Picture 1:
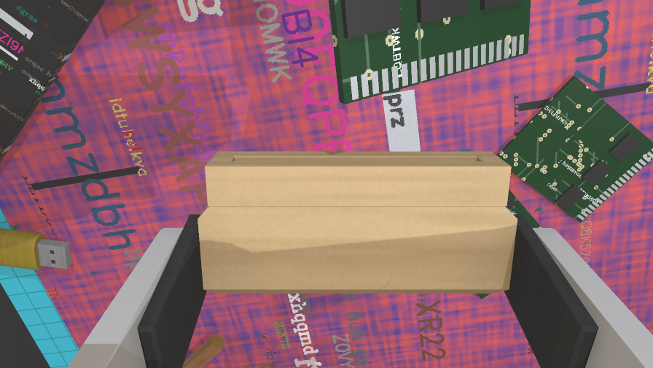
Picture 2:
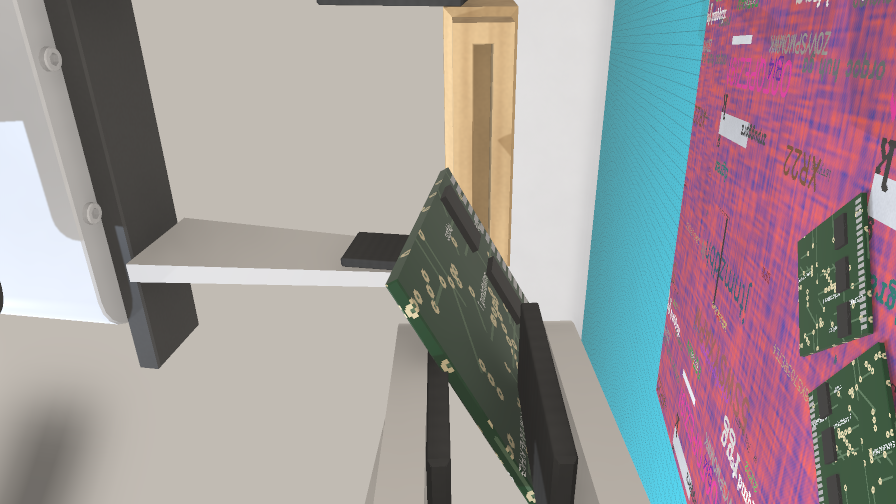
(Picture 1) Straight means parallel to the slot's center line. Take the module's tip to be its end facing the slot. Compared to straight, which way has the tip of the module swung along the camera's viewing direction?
Away from the camera
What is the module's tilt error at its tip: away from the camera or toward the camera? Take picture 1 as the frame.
The tip is off by 7.8° away from the camera.
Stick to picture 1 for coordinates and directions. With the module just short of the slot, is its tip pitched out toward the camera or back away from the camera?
Back away from the camera
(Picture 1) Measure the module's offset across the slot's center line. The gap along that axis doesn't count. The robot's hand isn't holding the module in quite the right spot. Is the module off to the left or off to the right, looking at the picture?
It's off to the right.
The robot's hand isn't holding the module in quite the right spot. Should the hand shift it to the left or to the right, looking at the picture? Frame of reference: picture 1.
It should shift it to the left.
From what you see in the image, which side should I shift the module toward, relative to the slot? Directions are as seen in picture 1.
The left
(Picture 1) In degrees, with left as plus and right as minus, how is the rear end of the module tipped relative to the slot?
+5.4°
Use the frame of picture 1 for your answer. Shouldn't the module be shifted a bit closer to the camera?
Yes
